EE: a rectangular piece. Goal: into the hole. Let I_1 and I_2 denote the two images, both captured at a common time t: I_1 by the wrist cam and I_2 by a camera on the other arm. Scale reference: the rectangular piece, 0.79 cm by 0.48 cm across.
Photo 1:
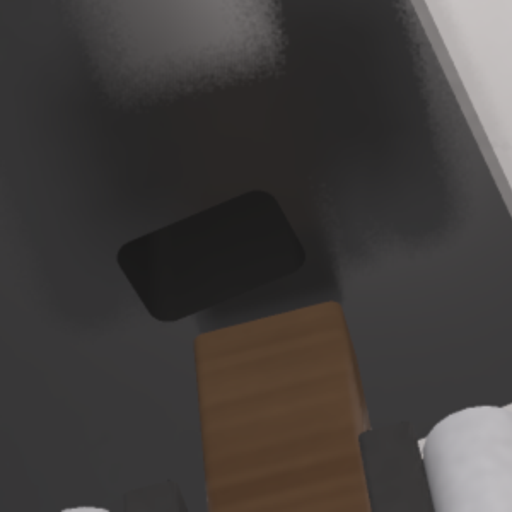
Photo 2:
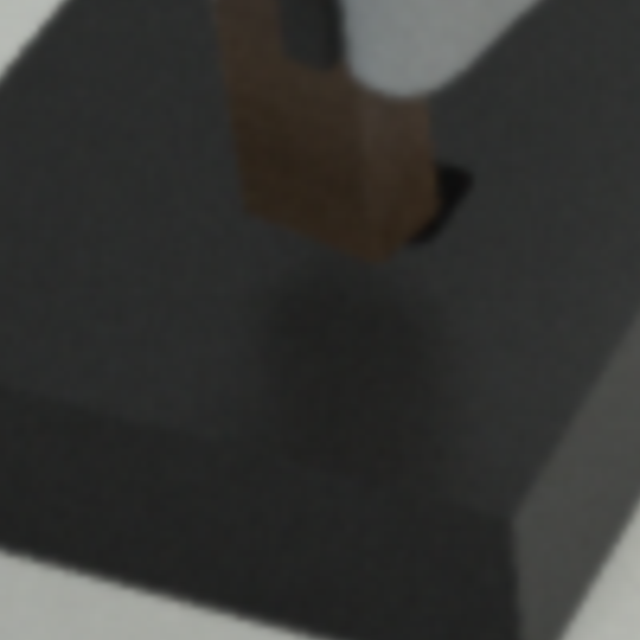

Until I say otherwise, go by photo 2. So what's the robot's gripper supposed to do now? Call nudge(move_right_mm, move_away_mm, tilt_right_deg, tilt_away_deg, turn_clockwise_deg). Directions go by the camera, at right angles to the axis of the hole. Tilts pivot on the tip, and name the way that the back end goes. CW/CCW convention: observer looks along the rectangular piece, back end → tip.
nudge(1.3, 4.8, 1, 1, -10)
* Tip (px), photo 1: (275, 351)
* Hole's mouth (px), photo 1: (211, 257)
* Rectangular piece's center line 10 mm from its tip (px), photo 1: (296, 493)
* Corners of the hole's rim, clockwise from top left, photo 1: (108, 249), (267, 183), (312, 264), (158, 328)
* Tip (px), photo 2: (340, 206)
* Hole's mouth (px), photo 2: (367, 189)
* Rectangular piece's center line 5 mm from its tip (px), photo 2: (329, 121)
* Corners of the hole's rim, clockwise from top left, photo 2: (308, 130), (482, 171), (429, 250), (251, 207)
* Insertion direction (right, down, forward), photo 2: [0.03, 0.81, 0.59]
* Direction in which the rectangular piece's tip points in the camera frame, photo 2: [0.05, 0.80, 0.60]
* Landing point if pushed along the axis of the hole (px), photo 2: (345, 260)
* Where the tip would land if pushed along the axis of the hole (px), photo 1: (270, 312)
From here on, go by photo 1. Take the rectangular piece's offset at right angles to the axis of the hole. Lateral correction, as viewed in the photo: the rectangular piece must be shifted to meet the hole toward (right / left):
Left
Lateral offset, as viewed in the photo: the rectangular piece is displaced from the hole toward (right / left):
Right
